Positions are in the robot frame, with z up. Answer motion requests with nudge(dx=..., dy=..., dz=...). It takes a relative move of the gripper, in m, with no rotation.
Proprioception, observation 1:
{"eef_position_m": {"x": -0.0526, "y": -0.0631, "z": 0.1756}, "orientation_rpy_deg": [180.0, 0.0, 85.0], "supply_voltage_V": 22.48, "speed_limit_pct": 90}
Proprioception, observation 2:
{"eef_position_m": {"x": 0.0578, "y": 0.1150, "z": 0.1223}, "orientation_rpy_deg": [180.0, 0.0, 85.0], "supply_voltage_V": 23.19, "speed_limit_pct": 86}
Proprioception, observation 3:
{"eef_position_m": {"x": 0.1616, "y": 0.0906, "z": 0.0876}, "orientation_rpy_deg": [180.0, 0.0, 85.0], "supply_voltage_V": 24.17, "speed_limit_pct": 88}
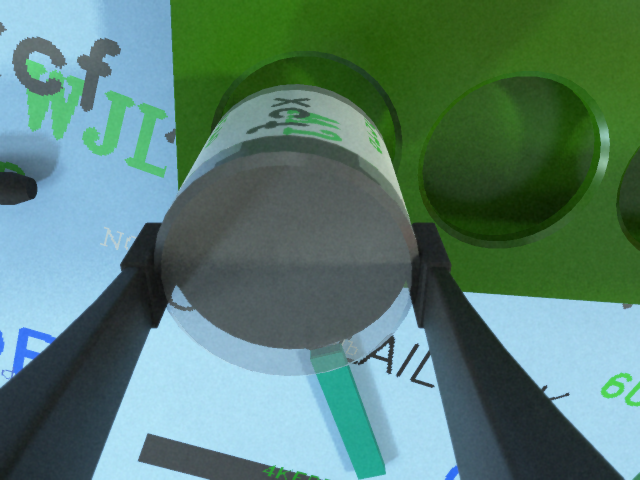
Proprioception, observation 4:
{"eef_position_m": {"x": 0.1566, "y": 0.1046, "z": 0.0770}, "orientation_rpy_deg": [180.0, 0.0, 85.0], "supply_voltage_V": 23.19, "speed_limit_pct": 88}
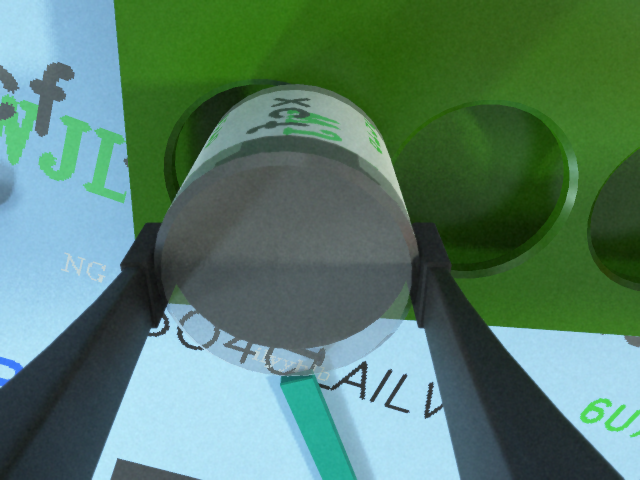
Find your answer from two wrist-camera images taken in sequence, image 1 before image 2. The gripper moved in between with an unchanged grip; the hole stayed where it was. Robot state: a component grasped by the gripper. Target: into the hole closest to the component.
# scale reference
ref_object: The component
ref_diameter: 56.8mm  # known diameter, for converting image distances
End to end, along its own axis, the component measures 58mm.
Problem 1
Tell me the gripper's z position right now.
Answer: 0.0770
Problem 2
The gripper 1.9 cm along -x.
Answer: nudge(dx=-0.0190, dy=0.0000, dz=0.0000)
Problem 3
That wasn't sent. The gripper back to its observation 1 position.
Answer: nudge(dx=-0.2092, dy=-0.1677, dz=0.0986)
